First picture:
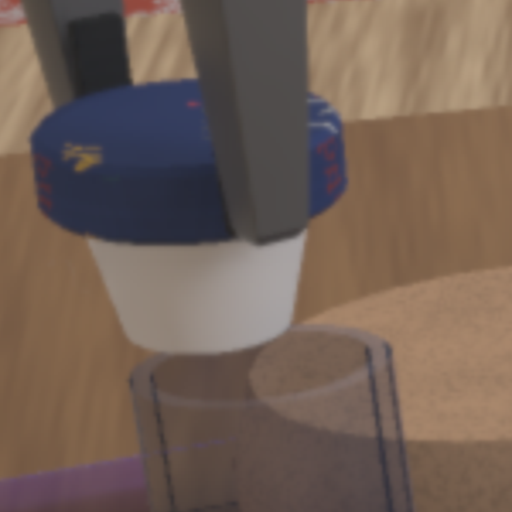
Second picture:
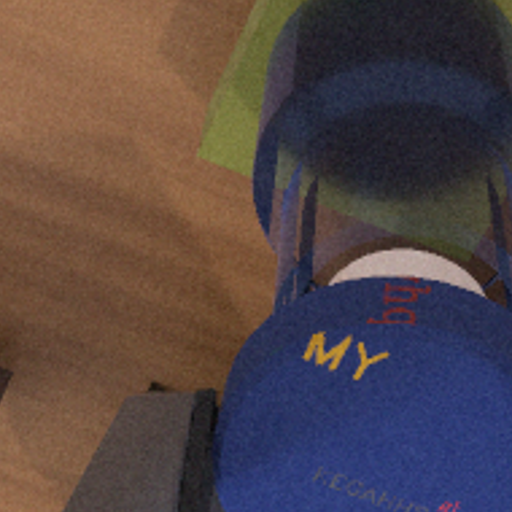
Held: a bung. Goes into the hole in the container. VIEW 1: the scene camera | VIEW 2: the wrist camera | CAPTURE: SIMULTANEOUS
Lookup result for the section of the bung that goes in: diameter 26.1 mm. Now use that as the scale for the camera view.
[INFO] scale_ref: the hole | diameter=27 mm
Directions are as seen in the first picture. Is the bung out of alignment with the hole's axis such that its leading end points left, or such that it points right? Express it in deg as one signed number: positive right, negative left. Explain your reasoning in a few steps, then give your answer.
Leading end at (208, 325)
20 mm back along its center line: (191, 169)
If it were straight, that would be at (183, 168)
The difference has a component of 7.1 px right
At about 8.5 px/mm, that's 7.1 / 8.5 = 0.8 mm
Its rear end leans asin(0.8 / 20) = 2° that way, so its leading end points left
=> -2

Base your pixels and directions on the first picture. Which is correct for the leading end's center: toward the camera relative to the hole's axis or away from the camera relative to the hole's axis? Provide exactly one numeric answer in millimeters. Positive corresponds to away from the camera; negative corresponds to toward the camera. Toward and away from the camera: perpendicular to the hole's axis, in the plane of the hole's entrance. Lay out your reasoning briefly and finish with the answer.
The first picture: leading end at (208, 325), hole at (261, 365)
The second picture: leading end at (404, 322), hole at (405, 331)
Let g be the gap along the axis, d the offset away from the first picture's camera, and s the offset to the right in the first picture
s ≈ -5.5 mm
In the first picture it looks 5.6 mm out along the axis: 0.95 g + 0.3 d = 5.6
In the second picture it looks -0.1 mm across the axis (right is positive): 0.92 d - 0.4 s = -0.1
Solving: g = 6.7 mm, d = -2.5 mm
=> -2.5

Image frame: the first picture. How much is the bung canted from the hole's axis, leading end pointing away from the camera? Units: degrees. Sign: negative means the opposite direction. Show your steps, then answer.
If it were straight, the bung would be seen about 73° from end-on
It's seen about 70° from end-on
Its rear end leans 73 - 70 = 3° toward the camera, so its leading end points away from the camera
=> 3
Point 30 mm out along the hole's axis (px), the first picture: (225, 131)
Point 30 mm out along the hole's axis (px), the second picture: (411, 502)
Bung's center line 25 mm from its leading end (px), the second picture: (393, 471)
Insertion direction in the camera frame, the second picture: [-0.01, -0.45, 0.89]
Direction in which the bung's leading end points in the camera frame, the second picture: [0.06, -0.47, 0.88]
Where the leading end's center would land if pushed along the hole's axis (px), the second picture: (403, 289)
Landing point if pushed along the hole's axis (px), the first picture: (216, 376)

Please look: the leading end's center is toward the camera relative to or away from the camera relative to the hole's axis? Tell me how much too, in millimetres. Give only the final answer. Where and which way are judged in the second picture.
Toward, 6.0 mm
